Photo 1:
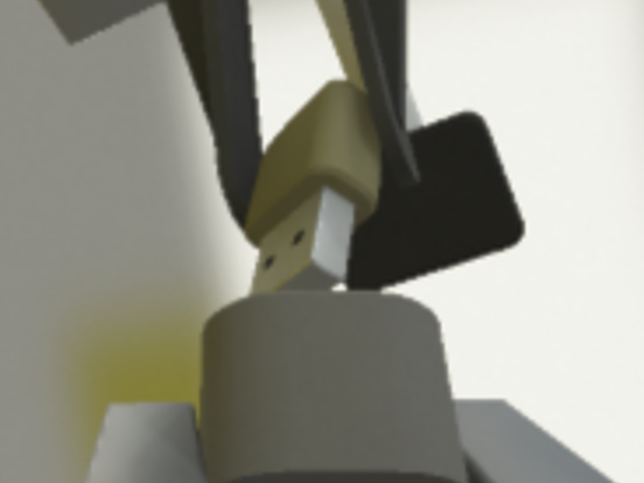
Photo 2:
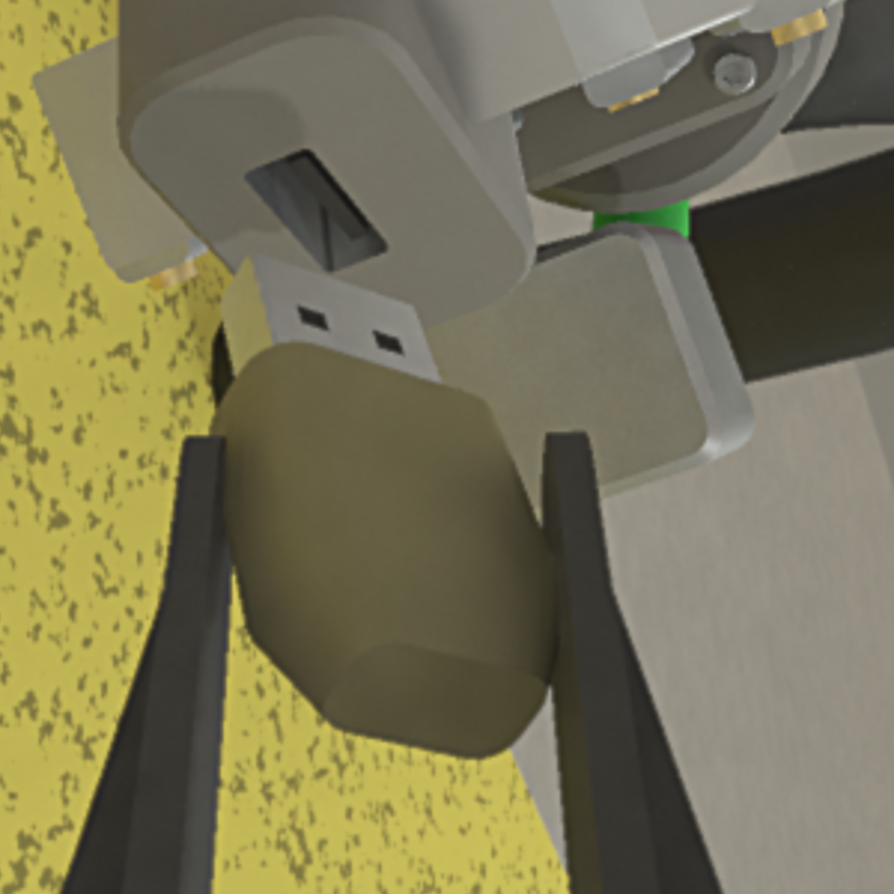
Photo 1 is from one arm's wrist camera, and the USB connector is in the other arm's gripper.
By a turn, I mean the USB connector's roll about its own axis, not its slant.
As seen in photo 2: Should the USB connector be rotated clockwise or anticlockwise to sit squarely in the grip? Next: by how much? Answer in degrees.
anticlockwise, 30°
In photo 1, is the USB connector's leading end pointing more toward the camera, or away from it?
toward
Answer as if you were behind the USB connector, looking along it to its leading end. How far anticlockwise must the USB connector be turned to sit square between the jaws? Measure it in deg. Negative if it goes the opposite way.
30
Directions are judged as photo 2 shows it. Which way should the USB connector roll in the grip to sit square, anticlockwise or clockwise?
anticlockwise
